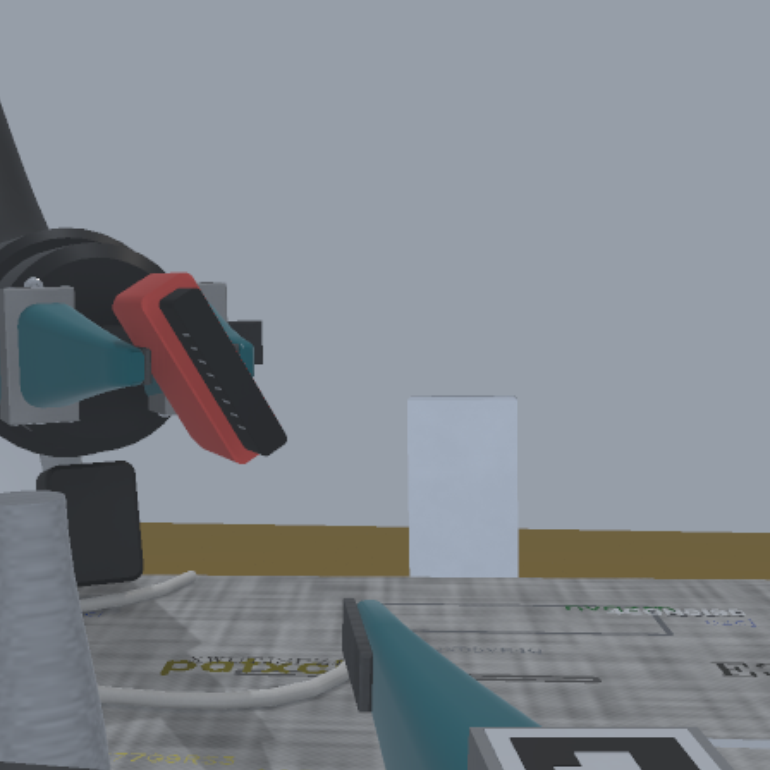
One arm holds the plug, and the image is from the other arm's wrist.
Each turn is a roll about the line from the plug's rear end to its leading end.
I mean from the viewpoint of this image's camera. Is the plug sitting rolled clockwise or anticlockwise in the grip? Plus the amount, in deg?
Anticlockwise, 30°
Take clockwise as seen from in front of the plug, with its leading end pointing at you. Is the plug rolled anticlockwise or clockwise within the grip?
Anticlockwise
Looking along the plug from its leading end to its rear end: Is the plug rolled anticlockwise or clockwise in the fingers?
Anticlockwise
